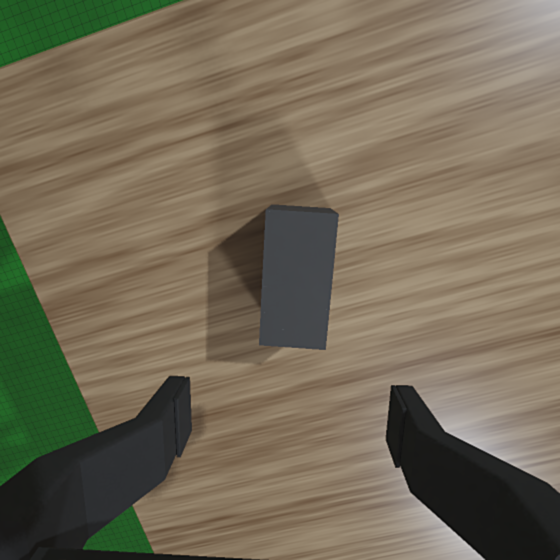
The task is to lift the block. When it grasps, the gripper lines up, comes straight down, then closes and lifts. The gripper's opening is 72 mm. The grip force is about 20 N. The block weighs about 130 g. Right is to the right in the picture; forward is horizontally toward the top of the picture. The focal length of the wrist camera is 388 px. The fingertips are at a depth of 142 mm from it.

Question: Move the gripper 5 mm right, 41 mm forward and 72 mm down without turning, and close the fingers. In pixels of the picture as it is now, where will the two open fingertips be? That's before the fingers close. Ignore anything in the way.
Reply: (231, 259) and (370, 263)

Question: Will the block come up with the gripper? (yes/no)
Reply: no

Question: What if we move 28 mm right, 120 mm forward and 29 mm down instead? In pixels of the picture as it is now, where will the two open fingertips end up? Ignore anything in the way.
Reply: (268, 66) and (469, 69)

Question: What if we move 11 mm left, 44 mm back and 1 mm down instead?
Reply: (169, 499) and (350, 508)
